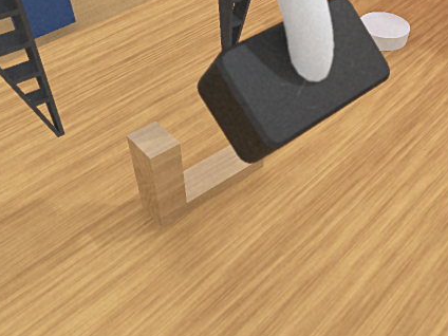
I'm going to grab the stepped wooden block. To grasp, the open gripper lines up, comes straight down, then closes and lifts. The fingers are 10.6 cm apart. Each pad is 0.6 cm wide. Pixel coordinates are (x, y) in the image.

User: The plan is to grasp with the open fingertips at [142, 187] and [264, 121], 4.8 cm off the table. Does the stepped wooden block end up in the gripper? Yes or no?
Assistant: Yes
